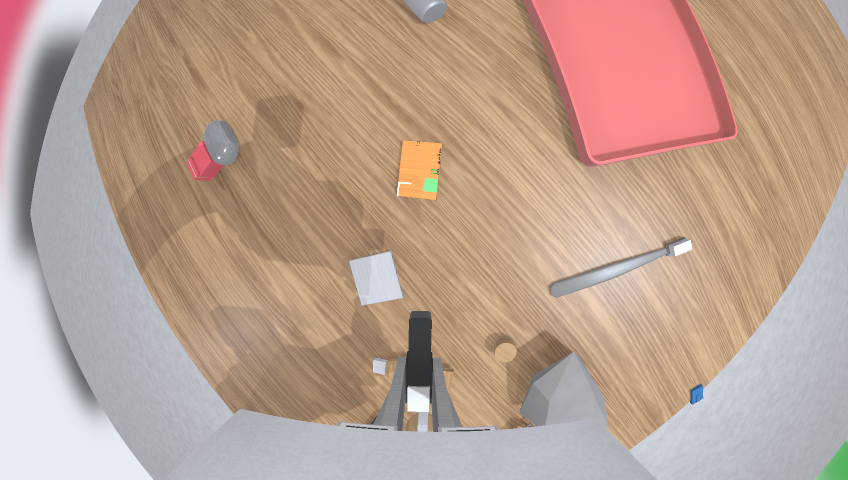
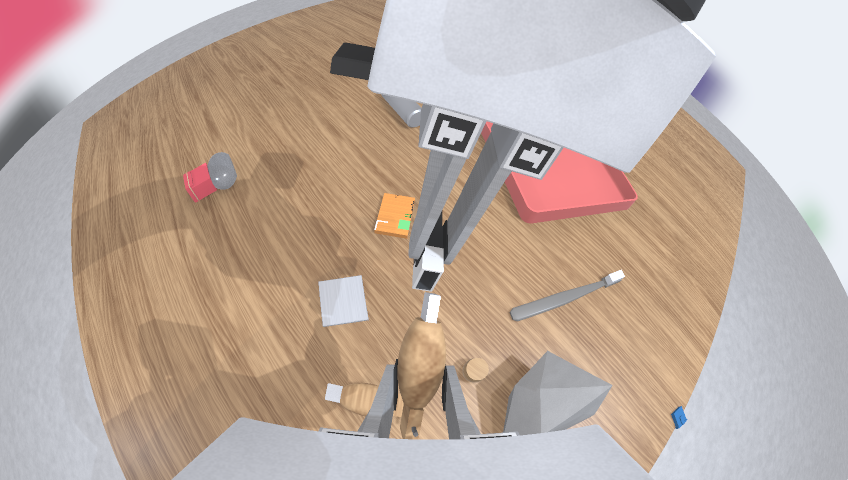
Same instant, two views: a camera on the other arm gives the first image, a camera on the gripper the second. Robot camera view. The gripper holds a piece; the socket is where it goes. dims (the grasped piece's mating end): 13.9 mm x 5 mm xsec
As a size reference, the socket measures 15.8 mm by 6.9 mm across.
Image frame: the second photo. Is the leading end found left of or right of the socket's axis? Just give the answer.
right
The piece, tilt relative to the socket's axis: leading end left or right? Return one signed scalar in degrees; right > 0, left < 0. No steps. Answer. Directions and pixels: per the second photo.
9
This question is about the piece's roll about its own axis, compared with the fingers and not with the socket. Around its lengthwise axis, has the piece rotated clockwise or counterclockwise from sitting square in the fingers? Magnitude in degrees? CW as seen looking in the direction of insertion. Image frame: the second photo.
clockwise, 10°
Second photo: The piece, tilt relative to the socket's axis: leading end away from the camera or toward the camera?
toward
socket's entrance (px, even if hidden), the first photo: (418, 403)
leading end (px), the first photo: (423, 413)
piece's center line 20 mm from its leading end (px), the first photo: (422, 429)
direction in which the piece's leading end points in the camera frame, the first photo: [0.02, -0.85, -0.52]
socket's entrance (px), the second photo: (427, 280)
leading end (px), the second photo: (432, 293)
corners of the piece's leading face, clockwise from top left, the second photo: (425, 292), (434, 293), (440, 295), (430, 294)
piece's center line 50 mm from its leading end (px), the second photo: (415, 393)
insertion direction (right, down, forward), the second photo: [0.02, -0.77, 0.63]
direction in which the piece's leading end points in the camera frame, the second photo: [0.16, -0.98, 0.11]
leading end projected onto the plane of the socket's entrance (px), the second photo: (432, 282)
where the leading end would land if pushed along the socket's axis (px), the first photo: (423, 403)
